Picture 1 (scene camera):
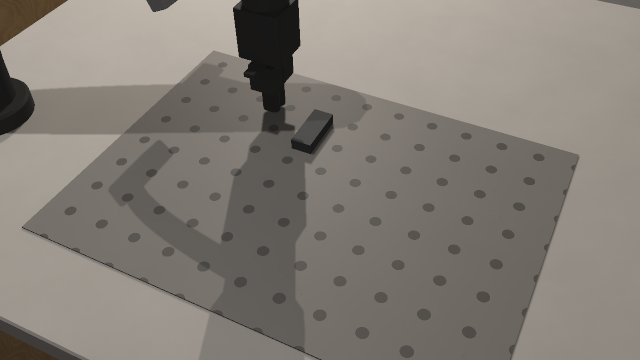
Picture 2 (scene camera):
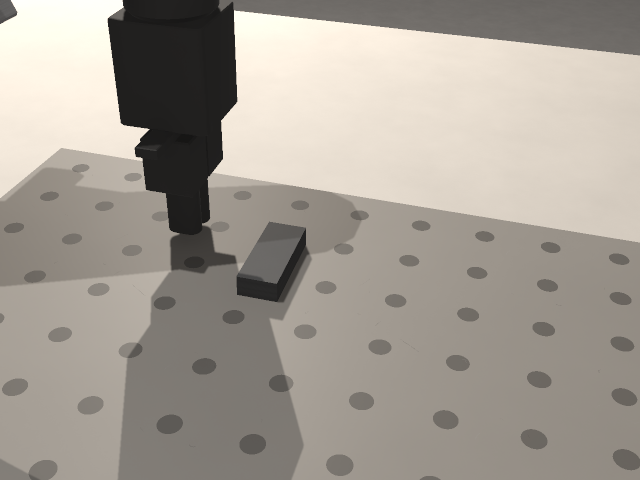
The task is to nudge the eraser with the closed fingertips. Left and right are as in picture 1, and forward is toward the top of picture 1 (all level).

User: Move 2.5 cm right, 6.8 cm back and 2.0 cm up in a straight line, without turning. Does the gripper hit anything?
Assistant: No
